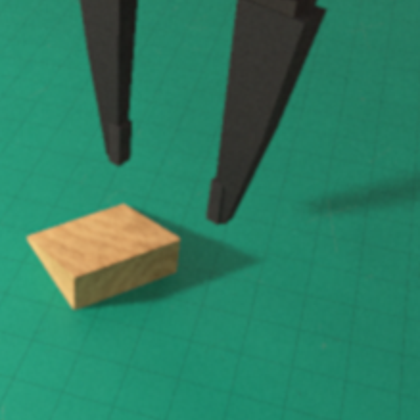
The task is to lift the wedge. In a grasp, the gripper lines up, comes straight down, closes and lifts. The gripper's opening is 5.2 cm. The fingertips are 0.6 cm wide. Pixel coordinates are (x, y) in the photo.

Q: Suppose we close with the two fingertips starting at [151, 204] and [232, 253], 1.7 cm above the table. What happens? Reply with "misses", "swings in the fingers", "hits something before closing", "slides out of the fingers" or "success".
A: misses
